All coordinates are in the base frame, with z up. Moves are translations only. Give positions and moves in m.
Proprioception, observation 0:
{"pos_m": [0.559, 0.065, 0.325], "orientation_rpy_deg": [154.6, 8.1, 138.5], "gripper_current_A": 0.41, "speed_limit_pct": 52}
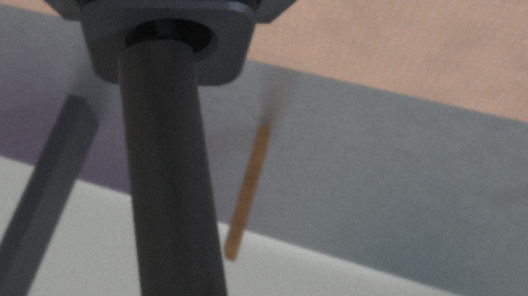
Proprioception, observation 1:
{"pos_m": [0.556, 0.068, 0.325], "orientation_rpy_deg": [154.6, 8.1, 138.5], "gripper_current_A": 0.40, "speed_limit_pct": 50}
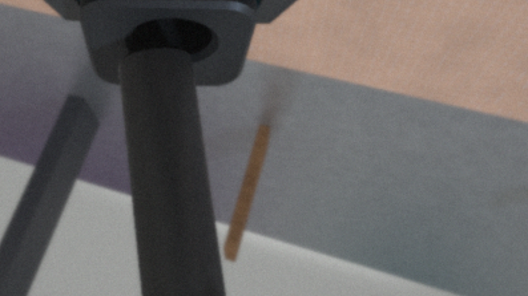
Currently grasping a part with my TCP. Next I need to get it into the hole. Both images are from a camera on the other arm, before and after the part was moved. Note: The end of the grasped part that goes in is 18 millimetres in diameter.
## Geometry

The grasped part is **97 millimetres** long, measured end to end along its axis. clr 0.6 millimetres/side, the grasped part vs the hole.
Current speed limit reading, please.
50%
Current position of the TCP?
[0.556, 0.068, 0.325]
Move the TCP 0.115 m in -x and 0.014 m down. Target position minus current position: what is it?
[-0.115, 0.000, -0.014]
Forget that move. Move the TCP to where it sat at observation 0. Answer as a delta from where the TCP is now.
[0.003, -0.003, 0.000]
